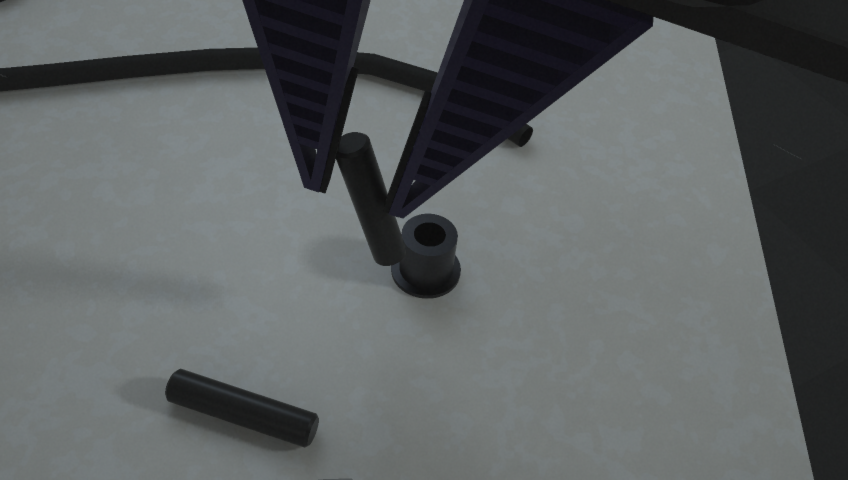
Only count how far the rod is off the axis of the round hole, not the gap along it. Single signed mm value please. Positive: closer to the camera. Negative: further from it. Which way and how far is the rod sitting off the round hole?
15.7

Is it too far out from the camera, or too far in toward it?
Too far in toward the camera, 15.7 mm.

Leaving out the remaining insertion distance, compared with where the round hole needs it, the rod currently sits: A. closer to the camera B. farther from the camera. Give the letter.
A

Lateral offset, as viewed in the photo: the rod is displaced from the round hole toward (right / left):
Left

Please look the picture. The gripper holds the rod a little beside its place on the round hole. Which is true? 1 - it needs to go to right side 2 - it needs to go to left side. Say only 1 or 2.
1

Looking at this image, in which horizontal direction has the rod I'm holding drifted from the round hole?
To the left.

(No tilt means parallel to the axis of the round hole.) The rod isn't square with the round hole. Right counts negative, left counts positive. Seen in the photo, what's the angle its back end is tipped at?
15.7°
